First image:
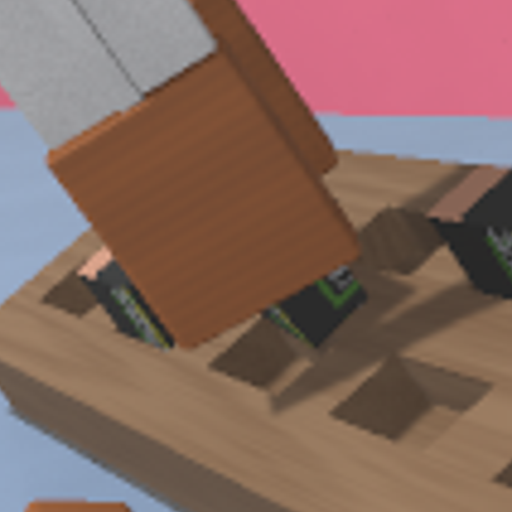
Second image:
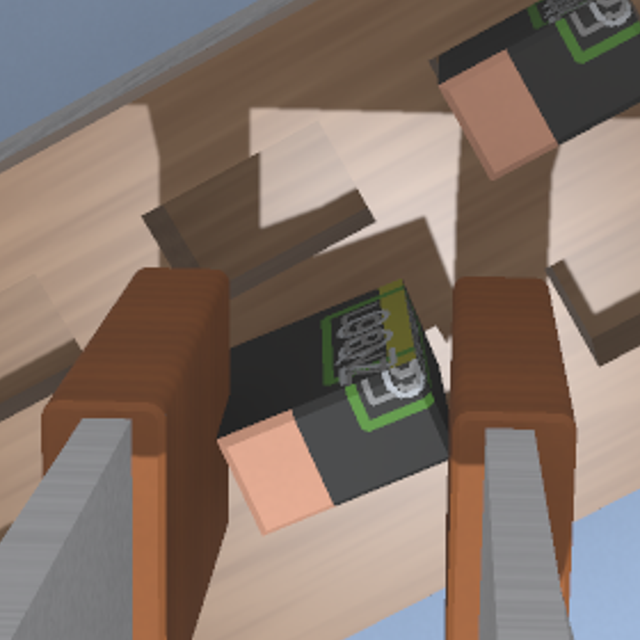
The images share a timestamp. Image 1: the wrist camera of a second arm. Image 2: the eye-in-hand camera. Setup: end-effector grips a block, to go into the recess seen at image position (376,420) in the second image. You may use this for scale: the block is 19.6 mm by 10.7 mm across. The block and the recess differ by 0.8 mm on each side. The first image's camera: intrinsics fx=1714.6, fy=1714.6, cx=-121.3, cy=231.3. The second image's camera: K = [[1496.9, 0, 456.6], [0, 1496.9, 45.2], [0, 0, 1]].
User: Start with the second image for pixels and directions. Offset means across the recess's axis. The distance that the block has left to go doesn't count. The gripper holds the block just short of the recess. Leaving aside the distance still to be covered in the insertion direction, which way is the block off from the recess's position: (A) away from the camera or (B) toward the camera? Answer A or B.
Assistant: B
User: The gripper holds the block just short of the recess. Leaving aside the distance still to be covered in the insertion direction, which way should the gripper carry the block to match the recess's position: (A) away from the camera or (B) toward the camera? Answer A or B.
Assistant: A
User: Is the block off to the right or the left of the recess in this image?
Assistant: The left
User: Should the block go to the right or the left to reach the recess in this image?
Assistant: The right
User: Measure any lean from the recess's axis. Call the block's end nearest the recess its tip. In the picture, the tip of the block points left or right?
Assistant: left
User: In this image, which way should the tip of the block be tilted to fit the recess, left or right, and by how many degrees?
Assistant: Right, 6 degrees
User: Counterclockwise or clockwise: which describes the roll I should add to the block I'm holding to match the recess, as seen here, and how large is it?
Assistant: Counterclockwise, 7°.
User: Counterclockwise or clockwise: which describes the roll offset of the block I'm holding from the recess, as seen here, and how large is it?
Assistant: Clockwise, 7°.
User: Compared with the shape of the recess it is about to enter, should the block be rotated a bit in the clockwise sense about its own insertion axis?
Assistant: No
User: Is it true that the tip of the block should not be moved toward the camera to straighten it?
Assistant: Yes
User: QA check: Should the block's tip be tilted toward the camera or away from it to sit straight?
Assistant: The tip should be tilted 2° away from the camera.
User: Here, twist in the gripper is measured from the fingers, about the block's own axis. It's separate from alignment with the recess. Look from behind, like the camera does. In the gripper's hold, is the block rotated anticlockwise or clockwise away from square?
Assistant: It's rotated anticlockwise by 23 degrees.
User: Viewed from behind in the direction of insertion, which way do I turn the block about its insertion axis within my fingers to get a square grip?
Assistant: Clockwise
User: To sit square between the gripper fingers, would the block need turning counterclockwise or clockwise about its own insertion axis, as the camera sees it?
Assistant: Clockwise
